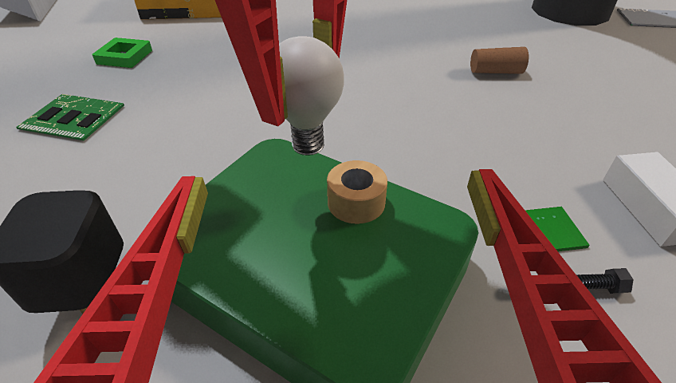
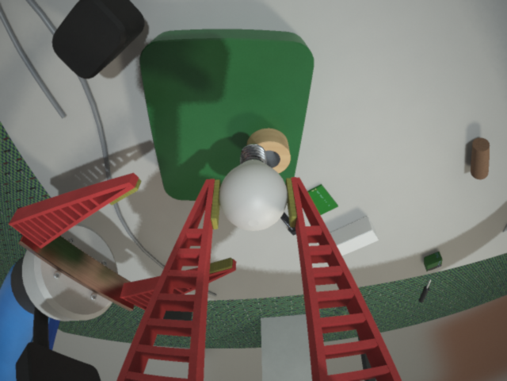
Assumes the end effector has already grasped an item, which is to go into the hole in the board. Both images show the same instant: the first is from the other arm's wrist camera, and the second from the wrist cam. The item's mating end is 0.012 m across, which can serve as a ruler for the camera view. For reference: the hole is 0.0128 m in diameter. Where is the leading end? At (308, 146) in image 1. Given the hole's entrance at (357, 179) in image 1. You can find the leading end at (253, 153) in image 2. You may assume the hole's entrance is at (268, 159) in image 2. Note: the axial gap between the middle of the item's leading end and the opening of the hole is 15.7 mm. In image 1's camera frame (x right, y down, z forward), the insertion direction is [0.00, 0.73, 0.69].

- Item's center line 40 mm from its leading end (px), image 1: (300, 42)
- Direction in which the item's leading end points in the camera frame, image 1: [0.01, 0.72, 0.70]
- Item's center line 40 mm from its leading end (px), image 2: (253, 221)
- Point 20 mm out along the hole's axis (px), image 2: (270, 185)
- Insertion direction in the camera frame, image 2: [-0.01, -0.71, 0.71]
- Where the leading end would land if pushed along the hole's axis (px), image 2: (252, 134)
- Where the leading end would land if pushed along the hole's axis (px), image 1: (310, 177)
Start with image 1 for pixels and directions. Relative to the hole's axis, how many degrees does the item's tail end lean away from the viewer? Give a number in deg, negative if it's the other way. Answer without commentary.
-0.5
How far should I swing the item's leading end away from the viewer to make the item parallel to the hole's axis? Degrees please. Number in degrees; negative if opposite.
-0.5
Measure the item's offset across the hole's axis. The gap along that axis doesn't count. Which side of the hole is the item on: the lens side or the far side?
the far side
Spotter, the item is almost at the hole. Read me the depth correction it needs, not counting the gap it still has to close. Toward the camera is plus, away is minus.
+1.1 mm
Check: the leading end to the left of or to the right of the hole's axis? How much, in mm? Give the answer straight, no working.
Left, 18.5 mm
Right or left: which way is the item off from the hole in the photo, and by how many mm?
Left, 18.5 mm
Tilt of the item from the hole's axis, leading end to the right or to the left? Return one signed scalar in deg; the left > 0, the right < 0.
-0.4
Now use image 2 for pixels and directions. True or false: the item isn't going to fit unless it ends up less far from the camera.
False
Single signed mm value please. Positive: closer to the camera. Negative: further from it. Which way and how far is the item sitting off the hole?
17.0
